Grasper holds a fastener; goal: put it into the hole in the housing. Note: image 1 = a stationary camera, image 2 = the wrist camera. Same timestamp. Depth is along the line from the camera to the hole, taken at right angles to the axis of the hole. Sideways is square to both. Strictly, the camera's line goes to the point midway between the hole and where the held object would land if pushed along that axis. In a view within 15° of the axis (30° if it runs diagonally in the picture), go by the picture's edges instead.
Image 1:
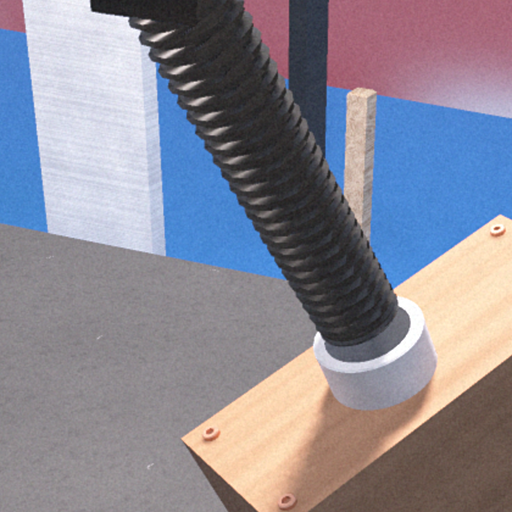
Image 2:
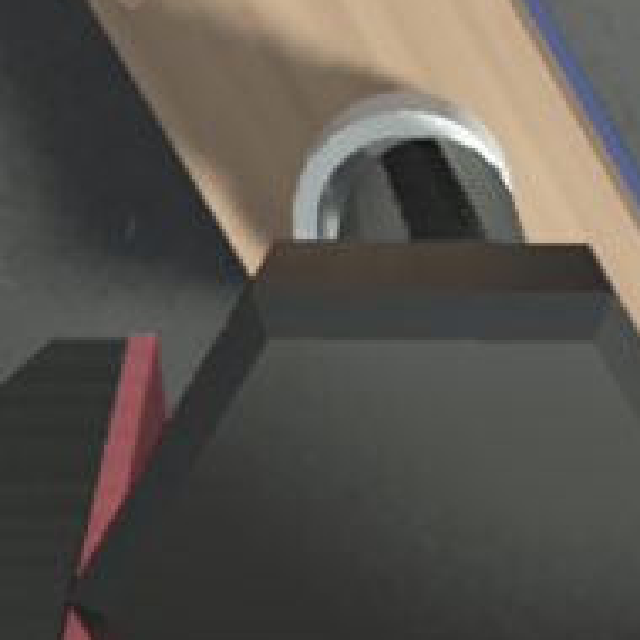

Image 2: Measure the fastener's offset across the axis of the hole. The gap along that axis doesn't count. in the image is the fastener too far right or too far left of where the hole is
too far right

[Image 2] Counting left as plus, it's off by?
-3.1 mm

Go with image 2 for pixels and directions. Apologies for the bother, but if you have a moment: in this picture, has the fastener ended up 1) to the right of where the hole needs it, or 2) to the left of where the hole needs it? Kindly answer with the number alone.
1

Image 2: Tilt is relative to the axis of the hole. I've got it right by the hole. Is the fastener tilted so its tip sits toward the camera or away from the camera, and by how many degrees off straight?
Tip away from the camera, 6°

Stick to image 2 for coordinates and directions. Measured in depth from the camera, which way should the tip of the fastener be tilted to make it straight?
Toward the camera

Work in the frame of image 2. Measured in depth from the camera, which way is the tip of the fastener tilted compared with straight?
Away from the camera

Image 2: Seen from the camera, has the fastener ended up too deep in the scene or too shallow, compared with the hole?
Too shallow
